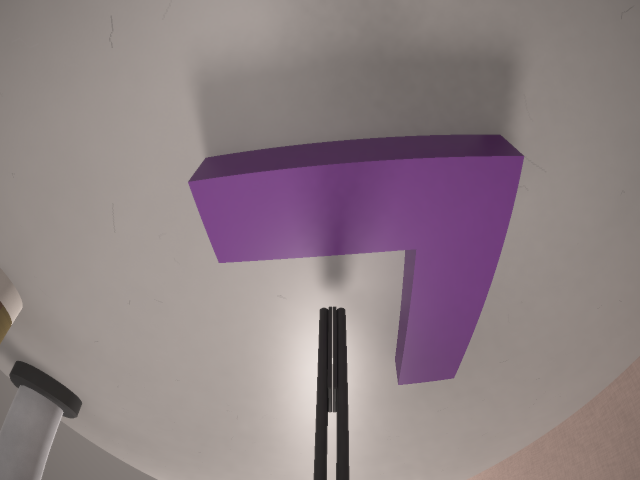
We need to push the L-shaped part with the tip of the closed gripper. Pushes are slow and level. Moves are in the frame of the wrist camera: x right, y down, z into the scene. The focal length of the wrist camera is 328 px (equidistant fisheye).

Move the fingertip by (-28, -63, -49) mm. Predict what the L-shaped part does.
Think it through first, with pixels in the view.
The push goes from (332, 323) to (225, 111).
In the view, it goes mostly up.
The center of mass is at (407, 268). Projected to the push's height, it's at (408, 274).
The push's line passes left of the center of mass.
Pushing up, left of the center of mass, turns it clockwise.
Answer: It slides, and turns clockwise by about 35° (seen from above).

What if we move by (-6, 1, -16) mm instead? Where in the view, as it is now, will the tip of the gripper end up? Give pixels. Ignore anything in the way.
(316, 337)

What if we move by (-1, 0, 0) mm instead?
(330, 323)
